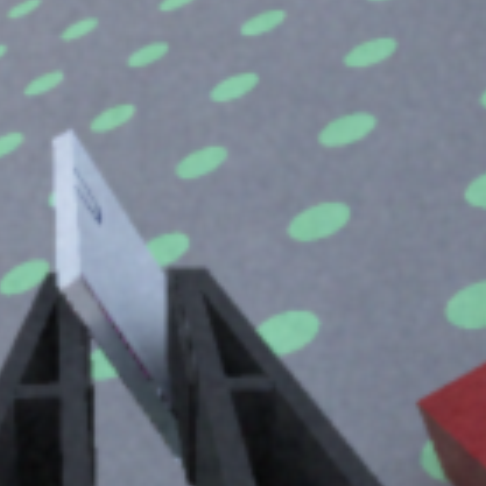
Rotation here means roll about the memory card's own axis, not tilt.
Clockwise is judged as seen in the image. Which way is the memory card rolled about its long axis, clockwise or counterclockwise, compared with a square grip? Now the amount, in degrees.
Counterclockwise, 29 degrees

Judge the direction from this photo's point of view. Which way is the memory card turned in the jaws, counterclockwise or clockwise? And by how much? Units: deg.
Counterclockwise, 29 degrees
